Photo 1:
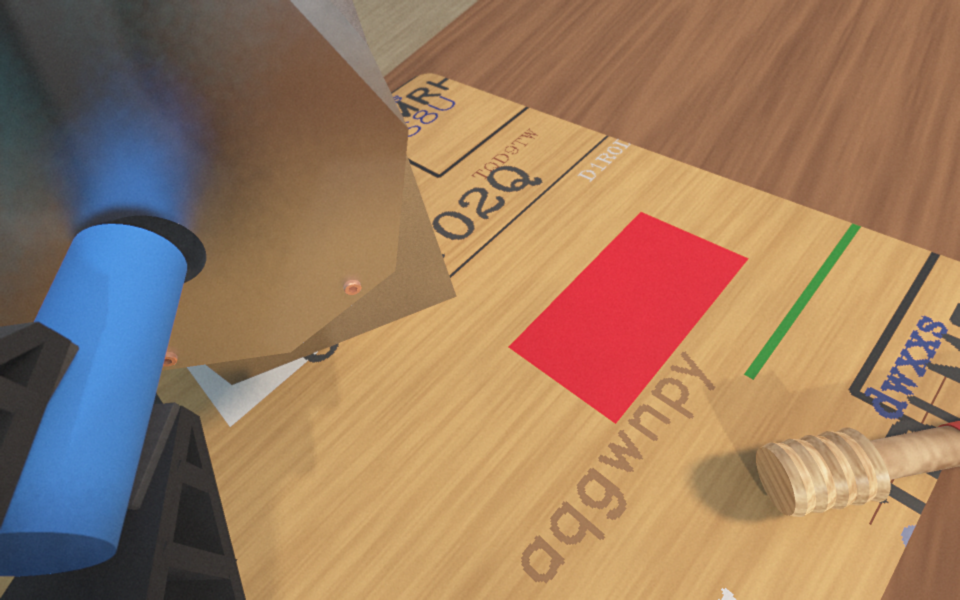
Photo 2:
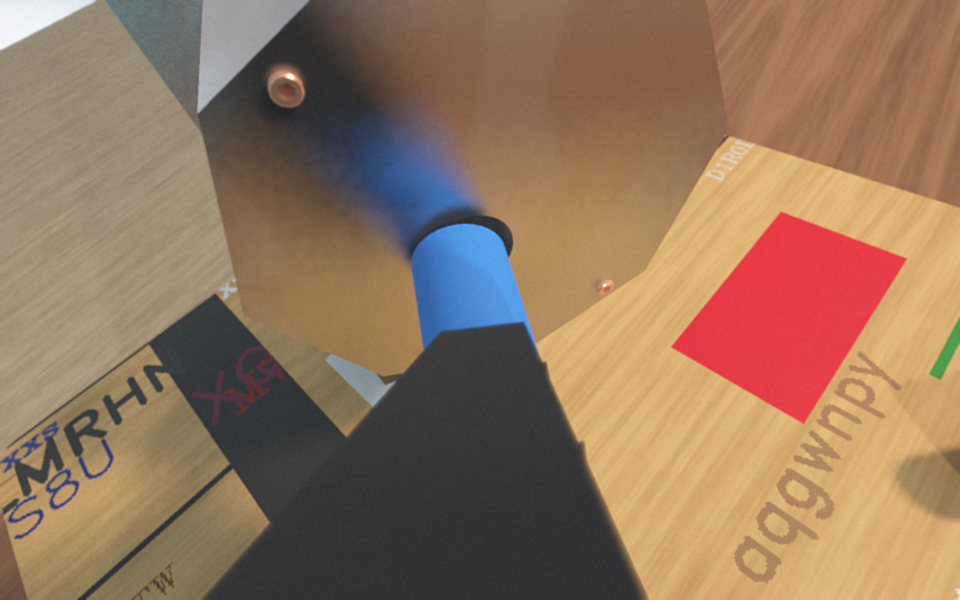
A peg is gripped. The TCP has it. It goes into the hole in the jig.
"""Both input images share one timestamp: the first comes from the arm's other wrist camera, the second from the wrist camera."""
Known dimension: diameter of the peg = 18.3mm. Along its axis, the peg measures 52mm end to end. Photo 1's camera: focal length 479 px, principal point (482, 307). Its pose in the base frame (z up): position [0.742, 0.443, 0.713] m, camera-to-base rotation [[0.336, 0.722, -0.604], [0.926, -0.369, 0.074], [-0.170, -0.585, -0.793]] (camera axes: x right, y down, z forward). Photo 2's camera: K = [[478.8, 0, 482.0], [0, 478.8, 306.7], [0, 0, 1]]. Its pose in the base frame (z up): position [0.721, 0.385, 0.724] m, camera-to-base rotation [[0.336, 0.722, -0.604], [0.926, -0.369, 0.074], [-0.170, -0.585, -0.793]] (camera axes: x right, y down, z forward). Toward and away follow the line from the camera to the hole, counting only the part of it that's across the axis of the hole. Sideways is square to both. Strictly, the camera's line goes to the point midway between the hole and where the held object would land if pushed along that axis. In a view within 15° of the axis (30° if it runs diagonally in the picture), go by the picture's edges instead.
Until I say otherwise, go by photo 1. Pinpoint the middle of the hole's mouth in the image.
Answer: (152, 254)

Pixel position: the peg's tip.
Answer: (131, 260)

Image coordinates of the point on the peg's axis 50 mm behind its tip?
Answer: (33, 536)

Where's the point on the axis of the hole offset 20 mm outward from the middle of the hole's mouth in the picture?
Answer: (142, 329)

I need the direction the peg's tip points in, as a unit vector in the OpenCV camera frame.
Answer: [-0.19, -0.77, 0.61]

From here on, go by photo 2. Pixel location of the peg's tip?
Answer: (458, 260)

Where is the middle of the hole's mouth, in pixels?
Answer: (469, 254)

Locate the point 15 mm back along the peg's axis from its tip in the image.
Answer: (473, 322)

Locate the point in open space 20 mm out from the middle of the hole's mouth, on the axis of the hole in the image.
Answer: (506, 329)

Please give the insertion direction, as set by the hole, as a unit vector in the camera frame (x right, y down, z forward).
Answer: [-0.34, -0.72, 0.60]

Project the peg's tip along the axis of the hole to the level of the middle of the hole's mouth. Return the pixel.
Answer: (455, 253)

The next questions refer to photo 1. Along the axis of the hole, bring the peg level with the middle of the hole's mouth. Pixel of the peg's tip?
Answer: (133, 253)

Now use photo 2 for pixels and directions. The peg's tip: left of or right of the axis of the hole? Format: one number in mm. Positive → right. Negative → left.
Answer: -2.4

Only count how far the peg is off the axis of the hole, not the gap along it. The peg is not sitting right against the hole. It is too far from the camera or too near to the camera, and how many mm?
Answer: Too near to the camera, by 1.9 mm.

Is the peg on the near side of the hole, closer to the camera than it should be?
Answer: Yes

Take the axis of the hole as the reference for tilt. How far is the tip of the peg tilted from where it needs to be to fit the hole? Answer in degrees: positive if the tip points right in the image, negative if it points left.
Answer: +8°

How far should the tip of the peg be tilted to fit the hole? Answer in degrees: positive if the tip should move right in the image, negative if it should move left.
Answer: -8°

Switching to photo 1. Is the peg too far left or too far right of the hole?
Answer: left

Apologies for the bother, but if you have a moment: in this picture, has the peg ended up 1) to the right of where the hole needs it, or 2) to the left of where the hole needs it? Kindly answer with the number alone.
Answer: 2
